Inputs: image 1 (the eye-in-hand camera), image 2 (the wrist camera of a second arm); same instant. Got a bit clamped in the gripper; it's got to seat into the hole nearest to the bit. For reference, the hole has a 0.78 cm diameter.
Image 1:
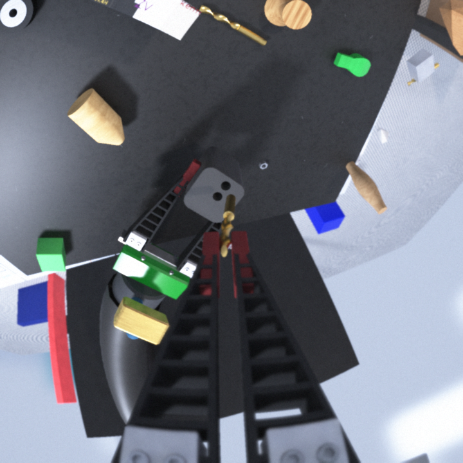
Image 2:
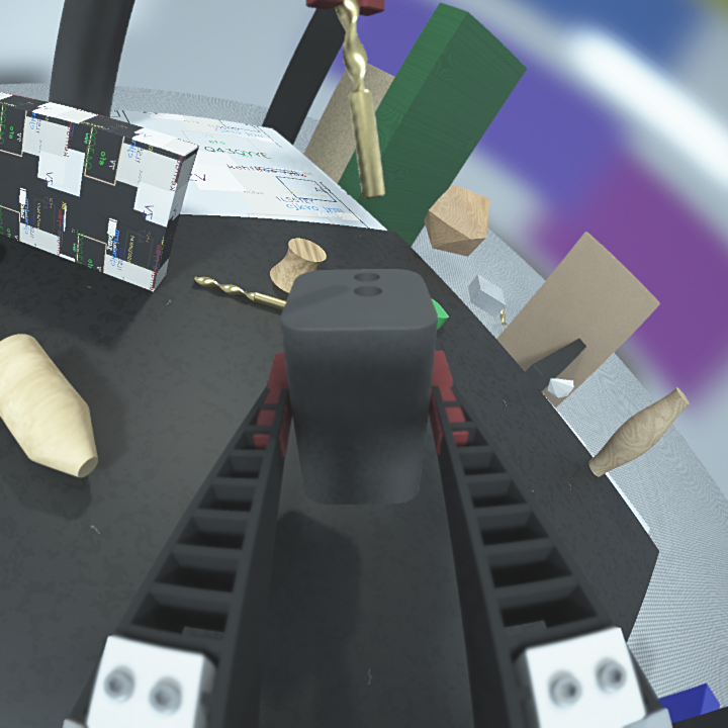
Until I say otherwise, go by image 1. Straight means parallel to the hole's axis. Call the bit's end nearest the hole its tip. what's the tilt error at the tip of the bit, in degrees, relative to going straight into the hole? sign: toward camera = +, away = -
-6°
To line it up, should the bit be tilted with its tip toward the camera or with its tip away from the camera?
Tilt it 6° with its tip toward the camera.
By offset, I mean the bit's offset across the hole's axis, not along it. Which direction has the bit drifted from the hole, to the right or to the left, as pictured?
It has drifted to the right.
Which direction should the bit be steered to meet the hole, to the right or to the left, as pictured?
It should be steered to the left.
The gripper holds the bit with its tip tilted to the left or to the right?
The tip is tilted to the right.
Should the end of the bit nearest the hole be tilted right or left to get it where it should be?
left
